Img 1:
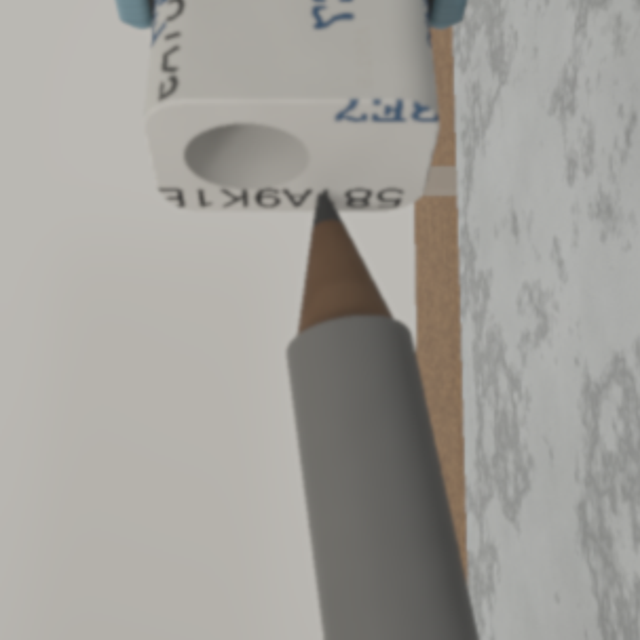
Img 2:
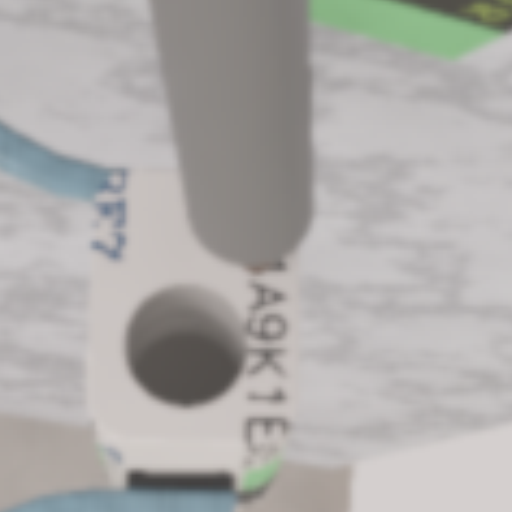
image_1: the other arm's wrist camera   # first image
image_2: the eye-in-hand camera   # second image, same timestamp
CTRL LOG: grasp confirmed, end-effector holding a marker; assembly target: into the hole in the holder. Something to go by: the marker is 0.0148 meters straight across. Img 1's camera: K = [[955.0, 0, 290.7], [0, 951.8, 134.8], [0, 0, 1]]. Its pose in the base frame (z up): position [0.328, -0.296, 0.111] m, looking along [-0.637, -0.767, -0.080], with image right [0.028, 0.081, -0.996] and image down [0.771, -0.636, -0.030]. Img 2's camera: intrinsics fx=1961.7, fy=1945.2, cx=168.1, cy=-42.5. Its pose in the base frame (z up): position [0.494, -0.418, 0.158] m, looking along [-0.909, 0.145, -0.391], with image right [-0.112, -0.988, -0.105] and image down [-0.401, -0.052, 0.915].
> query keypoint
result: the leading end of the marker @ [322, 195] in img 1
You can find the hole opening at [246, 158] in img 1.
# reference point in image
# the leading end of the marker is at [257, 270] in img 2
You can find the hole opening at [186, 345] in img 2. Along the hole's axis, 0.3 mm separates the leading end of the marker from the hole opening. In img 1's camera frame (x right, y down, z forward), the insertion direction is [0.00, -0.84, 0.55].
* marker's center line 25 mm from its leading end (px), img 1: [354, 375]
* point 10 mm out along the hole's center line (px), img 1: [244, 230]
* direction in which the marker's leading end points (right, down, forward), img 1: [-0.13, -0.79, 0.61]
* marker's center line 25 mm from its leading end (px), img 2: [249, 194]
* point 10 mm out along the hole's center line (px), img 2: [186, 329]
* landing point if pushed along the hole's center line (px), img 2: [257, 270]
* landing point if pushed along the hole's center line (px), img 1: [322, 193]
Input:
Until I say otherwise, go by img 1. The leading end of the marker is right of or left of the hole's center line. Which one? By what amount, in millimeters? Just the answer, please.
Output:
9.6 mm right
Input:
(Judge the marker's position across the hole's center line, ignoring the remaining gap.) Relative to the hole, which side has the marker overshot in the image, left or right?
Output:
Right
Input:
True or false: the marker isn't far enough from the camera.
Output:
False
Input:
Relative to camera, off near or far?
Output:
Far
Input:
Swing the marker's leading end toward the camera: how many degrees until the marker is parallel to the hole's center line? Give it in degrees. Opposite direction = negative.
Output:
4
